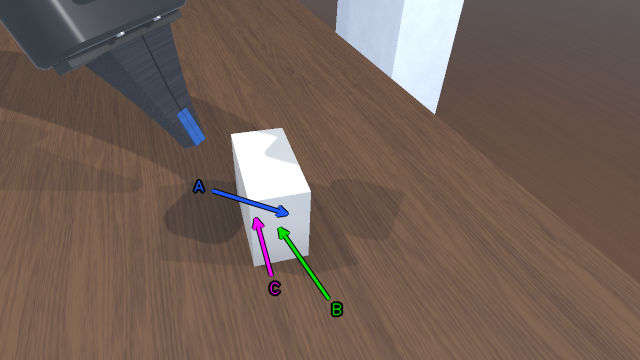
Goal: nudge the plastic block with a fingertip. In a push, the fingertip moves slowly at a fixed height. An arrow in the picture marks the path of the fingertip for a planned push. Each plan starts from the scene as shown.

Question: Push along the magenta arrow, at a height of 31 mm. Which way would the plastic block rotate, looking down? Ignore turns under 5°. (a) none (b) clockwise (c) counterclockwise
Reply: b

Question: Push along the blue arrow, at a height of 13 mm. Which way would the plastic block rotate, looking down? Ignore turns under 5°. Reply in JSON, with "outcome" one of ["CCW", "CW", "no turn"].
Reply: {"outcome": "CW"}
